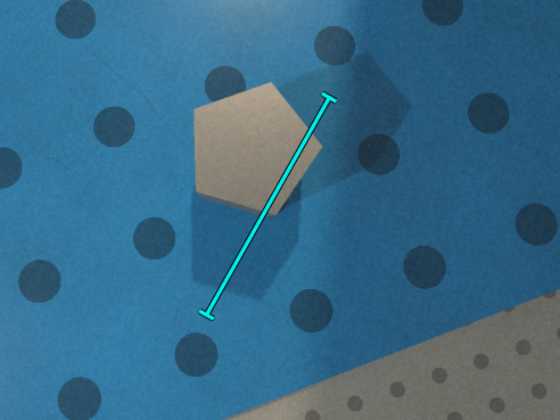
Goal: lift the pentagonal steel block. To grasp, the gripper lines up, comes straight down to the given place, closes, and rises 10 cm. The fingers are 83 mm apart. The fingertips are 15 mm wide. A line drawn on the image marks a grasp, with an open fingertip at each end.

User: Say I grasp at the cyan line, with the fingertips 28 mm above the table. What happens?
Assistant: It's held firmly, and lifts cleanly.
